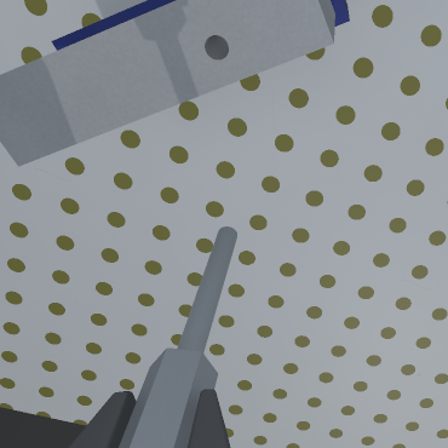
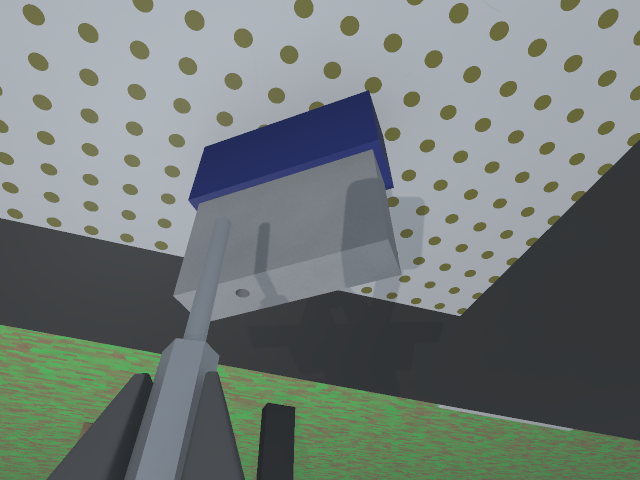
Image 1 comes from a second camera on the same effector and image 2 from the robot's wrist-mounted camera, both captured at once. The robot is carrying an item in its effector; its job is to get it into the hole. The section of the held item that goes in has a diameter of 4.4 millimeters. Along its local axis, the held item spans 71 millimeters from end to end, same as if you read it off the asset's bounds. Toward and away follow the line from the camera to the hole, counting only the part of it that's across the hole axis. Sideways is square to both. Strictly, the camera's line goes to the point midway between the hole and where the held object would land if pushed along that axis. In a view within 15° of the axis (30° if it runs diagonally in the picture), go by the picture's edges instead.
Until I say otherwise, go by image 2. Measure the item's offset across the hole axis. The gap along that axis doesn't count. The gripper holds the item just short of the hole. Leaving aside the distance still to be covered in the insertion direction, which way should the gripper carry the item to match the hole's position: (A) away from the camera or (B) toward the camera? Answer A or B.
A

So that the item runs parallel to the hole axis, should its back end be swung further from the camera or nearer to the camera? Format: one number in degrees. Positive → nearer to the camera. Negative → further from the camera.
-3.7

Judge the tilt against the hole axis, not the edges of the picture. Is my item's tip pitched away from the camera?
Yes.

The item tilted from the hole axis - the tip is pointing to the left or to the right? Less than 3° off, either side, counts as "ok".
ok
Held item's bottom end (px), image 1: (228, 233)
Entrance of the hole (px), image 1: (216, 47)
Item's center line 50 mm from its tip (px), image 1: (167, 423)
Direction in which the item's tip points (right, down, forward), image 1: [-0.02, -0.55, 0.84]
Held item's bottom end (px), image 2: (223, 222)
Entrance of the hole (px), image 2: (242, 293)
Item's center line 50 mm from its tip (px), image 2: (179, 402)
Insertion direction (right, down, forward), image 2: [-0.03, -0.72, 0.70]
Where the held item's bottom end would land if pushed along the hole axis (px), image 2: (226, 206)
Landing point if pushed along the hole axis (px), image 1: (233, 219)

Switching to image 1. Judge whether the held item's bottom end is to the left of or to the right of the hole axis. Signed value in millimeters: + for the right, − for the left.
20.4

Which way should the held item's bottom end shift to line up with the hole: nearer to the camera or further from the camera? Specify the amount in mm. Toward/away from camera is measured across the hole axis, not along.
Nearer, 33.2 mm

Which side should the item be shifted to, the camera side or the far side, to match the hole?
The camera side, 33.2 mm.
